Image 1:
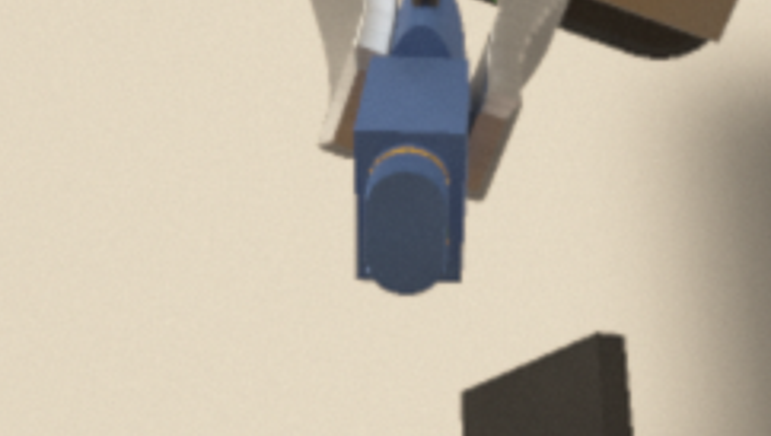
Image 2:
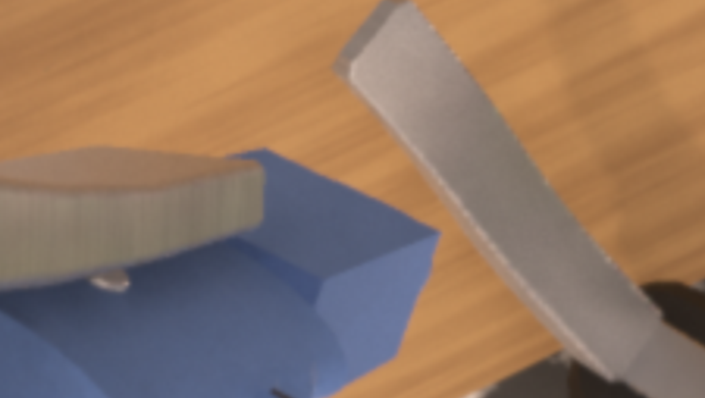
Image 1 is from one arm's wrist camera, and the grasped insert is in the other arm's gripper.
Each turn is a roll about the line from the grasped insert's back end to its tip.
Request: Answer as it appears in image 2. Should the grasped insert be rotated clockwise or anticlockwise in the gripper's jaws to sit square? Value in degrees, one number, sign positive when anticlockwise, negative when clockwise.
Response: 18.5
